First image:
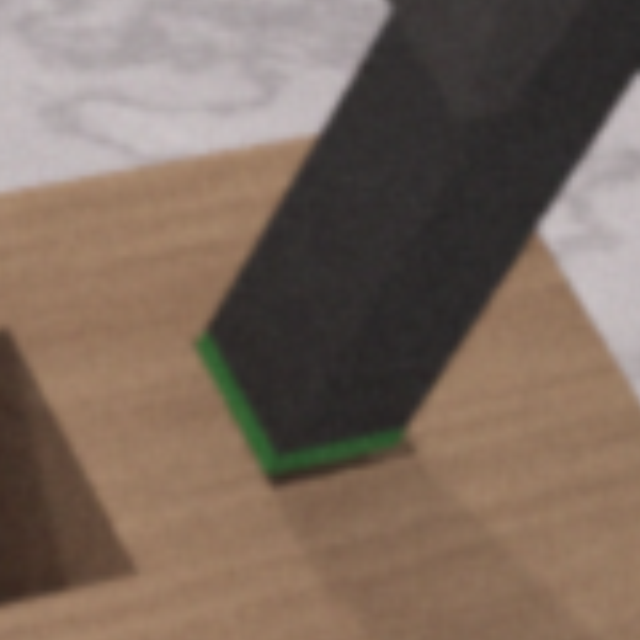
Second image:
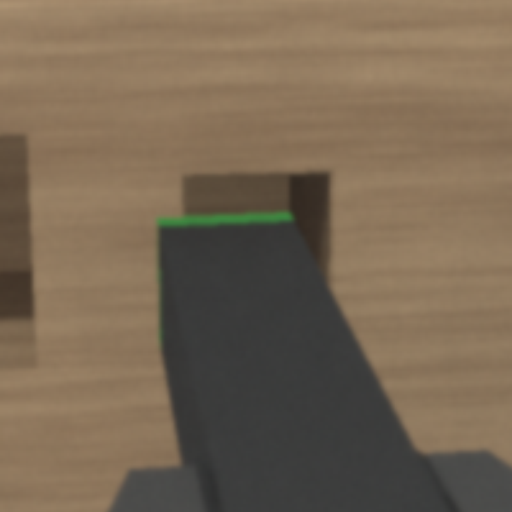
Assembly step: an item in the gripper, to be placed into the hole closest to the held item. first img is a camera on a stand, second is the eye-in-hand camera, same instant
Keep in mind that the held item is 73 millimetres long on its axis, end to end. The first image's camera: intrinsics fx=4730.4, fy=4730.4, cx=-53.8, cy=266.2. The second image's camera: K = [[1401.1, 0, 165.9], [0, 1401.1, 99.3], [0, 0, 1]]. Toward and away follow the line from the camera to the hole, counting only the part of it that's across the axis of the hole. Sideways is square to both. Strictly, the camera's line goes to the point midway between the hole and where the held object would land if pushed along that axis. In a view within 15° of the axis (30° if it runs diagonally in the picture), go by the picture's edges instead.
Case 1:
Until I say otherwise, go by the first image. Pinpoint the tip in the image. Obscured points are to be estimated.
(292, 401)
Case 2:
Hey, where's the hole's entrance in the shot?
(307, 397)
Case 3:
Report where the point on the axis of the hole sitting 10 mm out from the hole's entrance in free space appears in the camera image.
(346, 333)
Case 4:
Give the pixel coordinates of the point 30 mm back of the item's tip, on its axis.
(418, 196)
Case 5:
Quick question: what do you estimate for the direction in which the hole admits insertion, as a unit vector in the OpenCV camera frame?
[-0.29, 0.60, 0.74]
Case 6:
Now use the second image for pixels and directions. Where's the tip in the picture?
(223, 276)
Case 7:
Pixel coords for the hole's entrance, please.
(258, 245)
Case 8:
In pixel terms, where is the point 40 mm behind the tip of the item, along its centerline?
(279, 443)
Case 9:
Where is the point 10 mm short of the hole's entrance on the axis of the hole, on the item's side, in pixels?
(270, 276)
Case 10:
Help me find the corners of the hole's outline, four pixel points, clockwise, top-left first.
(185, 178), (331, 173), (329, 310), (188, 315)
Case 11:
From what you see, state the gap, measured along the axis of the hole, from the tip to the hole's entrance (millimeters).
3.7 mm
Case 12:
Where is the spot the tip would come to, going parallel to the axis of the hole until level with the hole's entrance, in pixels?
(220, 264)
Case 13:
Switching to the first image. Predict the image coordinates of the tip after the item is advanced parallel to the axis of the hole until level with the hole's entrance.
(278, 424)
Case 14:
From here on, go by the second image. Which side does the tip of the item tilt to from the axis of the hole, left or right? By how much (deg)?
left, 1.1°
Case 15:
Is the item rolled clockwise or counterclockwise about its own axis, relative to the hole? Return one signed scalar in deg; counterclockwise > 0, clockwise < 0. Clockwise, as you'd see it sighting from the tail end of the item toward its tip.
0.0
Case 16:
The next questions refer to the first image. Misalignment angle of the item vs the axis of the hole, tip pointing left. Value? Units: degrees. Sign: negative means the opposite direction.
0.4
